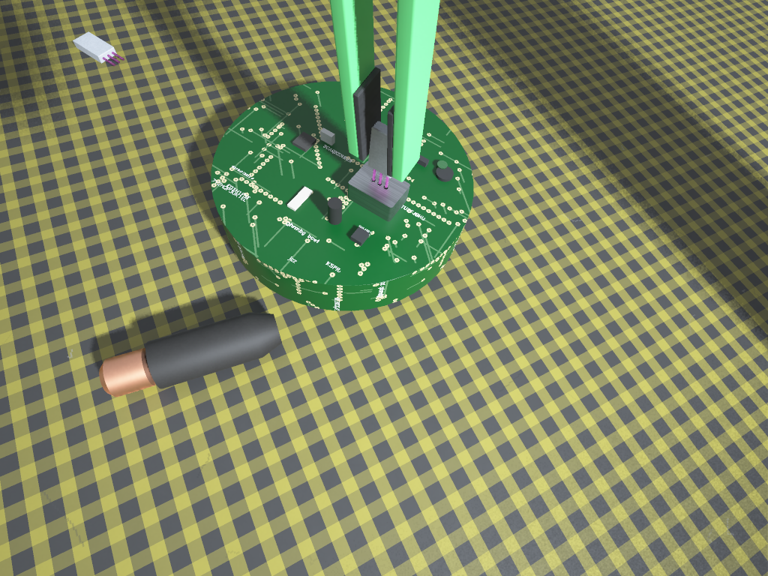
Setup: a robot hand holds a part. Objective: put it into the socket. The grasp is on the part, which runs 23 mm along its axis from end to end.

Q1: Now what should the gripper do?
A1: It's lined up and straight, so push it straight in.
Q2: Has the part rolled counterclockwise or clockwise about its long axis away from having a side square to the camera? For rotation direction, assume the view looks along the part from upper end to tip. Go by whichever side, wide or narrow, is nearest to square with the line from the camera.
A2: clockwise
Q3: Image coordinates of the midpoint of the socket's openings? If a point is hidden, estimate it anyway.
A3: [379, 183]
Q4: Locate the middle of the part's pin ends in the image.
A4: [379, 183]
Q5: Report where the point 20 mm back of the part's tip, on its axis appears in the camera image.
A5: [386, 139]
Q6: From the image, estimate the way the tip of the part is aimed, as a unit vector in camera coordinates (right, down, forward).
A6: [-0.10, 0.45, 0.89]
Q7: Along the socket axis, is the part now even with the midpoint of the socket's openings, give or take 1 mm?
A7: yes
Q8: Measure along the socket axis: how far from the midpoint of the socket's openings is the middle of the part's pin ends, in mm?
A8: 0 mm
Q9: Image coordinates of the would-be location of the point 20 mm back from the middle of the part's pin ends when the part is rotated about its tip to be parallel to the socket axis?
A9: [386, 138]
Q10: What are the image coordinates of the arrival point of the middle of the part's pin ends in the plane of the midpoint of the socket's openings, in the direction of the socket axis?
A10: [379, 183]
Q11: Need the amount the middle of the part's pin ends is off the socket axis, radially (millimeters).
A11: 0 mm
